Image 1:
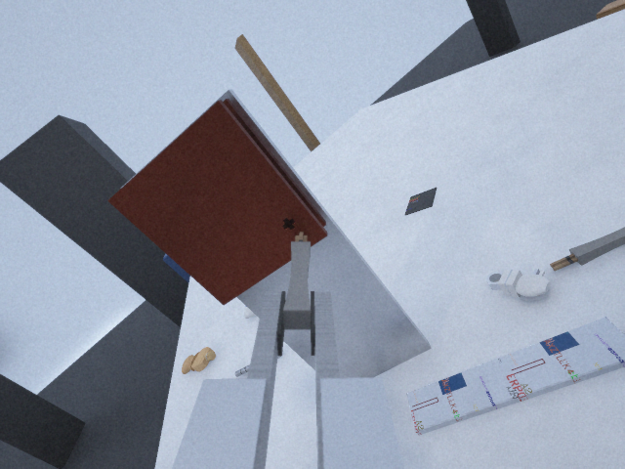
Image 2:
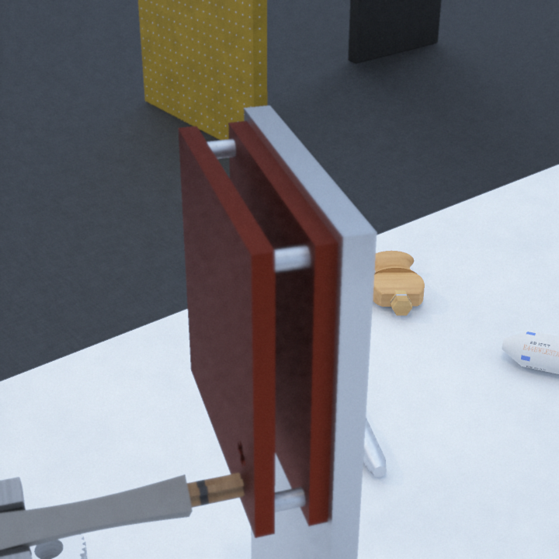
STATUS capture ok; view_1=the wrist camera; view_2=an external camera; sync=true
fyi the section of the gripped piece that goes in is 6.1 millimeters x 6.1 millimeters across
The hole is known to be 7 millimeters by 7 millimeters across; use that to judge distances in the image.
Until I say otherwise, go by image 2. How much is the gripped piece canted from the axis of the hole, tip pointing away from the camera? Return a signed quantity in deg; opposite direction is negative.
0
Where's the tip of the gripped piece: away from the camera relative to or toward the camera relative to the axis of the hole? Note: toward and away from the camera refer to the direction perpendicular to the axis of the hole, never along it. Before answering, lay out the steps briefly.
Image 2: tip at [241, 484], hole at [241, 453]
Image 1: tip at [301, 237], hole at [288, 224]
Let g be the gap along the axis, d the offset away from image 2's camera, and s the offset downward in image 2
s ≈ 7.8 mm
In image 2 it looks 1.5 mm out along the axis: 0.98 g + 0.19 d = 1.5
In image 1 it looks 5.9 mm out along the axis: 0.4 g + 0.91 d + 0.03 s = 5.9
Solving: g = 0.4 mm, d = 6.1 mm
=> away
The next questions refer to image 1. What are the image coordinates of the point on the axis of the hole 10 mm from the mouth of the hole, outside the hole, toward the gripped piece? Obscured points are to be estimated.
[287, 232]
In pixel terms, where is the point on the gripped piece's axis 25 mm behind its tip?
[300, 260]
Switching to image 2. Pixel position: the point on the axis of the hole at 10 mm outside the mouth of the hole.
[203, 461]
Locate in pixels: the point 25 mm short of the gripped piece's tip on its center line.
[146, 504]
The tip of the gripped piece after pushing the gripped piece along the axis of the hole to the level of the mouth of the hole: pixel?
[242, 484]
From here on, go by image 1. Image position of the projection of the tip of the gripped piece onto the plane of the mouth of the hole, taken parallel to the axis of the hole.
[301, 236]
